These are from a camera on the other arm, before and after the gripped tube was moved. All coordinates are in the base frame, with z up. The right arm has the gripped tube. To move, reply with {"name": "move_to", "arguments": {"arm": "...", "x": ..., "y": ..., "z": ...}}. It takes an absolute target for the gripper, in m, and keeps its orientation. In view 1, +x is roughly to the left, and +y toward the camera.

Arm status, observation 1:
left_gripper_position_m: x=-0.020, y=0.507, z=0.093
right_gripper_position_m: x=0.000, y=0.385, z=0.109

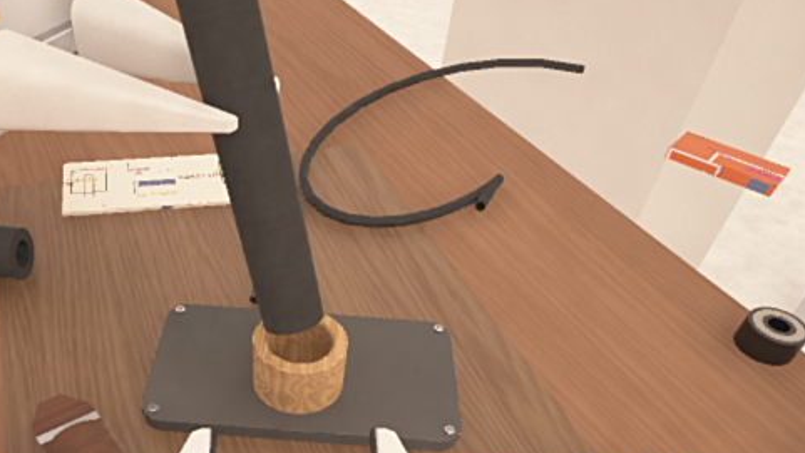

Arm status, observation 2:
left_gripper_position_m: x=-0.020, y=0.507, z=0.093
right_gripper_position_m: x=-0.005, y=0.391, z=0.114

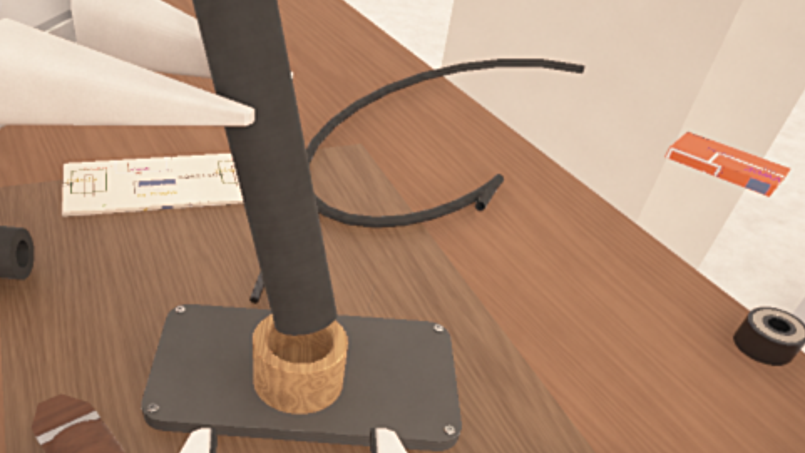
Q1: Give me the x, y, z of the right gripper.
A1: x=-0.005, y=0.391, z=0.114
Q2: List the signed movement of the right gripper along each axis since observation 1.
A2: x=-0.005, y=0.006, z=0.005
